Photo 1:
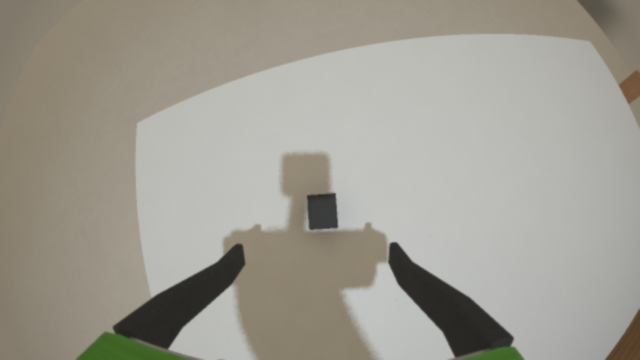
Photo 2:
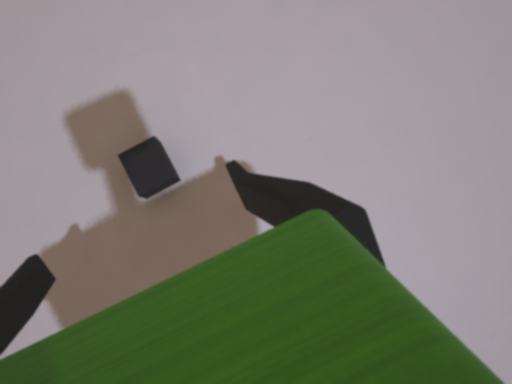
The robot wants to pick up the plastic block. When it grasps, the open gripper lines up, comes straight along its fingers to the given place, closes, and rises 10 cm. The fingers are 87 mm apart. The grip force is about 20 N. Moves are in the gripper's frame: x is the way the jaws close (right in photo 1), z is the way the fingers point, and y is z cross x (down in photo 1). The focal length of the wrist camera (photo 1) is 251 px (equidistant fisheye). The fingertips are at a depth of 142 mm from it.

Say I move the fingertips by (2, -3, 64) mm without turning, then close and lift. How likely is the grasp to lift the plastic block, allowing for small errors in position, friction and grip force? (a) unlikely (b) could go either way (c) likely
c

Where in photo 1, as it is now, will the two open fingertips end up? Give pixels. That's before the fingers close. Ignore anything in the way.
(270, 218) and (374, 216)

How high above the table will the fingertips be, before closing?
8 mm
